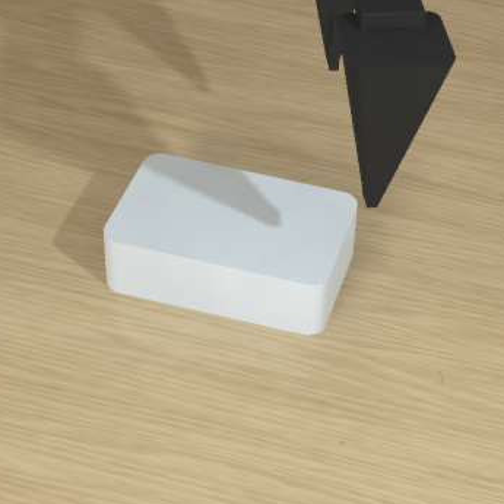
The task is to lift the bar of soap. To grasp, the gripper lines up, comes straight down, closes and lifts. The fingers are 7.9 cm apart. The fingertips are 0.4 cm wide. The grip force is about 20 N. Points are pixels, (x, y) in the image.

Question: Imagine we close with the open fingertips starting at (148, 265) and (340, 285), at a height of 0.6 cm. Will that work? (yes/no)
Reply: no
